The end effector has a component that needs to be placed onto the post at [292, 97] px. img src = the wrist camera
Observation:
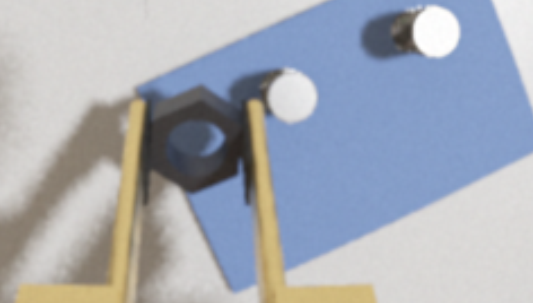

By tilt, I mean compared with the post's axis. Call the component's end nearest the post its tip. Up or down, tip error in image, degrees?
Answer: Up 15°
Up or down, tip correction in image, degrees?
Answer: Down 15°
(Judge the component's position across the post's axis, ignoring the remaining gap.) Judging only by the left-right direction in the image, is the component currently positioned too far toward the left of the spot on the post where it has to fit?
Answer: Yes
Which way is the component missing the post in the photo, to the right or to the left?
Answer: It's missing it to the left.
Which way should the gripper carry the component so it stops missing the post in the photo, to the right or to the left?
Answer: It should carry it to the right.
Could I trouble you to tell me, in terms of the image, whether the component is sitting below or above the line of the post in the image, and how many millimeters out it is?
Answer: Below, 5.7 mm
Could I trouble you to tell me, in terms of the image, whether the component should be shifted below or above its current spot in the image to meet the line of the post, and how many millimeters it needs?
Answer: Above, 5.7 mm
